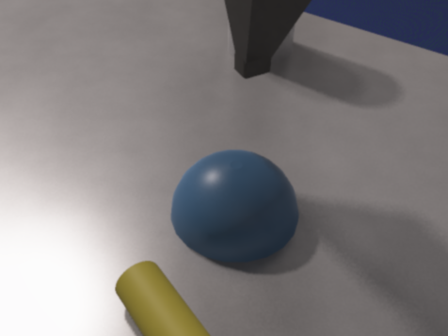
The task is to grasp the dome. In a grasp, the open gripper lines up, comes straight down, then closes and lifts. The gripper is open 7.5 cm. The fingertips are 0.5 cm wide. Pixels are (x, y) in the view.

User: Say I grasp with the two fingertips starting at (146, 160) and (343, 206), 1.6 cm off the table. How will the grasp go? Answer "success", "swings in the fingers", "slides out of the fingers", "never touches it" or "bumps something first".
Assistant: slides out of the fingers
